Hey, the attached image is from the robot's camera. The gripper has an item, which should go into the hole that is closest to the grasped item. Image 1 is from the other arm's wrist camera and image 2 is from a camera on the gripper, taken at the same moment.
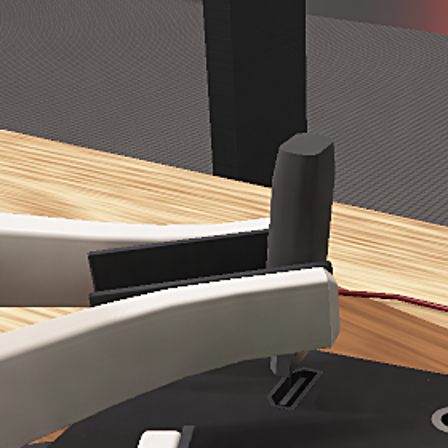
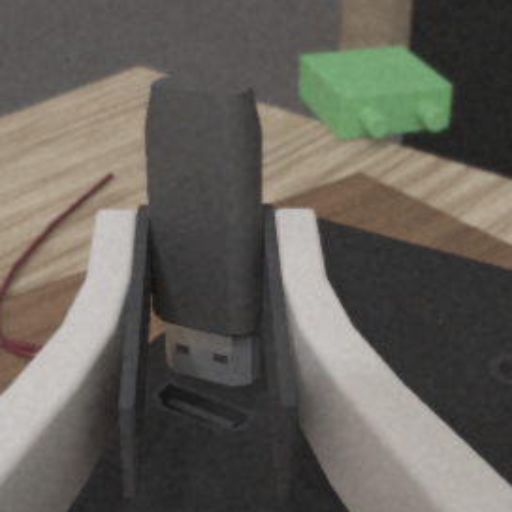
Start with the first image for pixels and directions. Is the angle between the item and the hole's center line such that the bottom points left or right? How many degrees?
Left, 5.3 degrees
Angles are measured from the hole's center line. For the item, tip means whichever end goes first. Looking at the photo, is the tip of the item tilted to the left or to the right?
To the left.
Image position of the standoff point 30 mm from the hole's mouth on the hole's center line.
(289, 248)
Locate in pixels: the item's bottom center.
(289, 361)
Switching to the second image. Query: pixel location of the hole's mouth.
(200, 408)
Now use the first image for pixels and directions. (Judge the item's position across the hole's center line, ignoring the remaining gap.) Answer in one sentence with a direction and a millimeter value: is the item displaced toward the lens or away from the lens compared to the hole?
It is displaced 1.5 mm toward the lens.
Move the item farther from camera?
Yes
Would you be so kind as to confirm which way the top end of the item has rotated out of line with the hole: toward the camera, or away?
Away
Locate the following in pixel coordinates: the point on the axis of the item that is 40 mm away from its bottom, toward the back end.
(305, 162)
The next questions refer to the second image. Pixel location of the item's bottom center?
(209, 372)
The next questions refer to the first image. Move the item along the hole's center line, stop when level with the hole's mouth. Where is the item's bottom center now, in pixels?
(290, 391)
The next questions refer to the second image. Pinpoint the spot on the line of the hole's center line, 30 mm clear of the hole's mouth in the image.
(197, 230)
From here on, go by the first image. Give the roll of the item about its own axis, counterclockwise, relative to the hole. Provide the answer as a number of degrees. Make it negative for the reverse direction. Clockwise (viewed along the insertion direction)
4.0
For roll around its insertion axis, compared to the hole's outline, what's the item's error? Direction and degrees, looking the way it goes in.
Counterclockwise 4.0°
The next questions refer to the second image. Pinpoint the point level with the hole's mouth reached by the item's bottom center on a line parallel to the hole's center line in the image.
(210, 411)
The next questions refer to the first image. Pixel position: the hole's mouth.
(292, 387)
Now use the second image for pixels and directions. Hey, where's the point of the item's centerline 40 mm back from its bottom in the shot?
(201, 108)
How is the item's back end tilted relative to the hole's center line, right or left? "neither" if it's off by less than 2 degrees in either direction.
neither
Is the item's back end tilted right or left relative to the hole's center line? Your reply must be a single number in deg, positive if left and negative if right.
0.8
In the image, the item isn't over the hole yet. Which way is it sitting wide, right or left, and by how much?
Right, 1.4 mm
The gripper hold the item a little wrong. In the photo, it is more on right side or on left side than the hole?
Right side
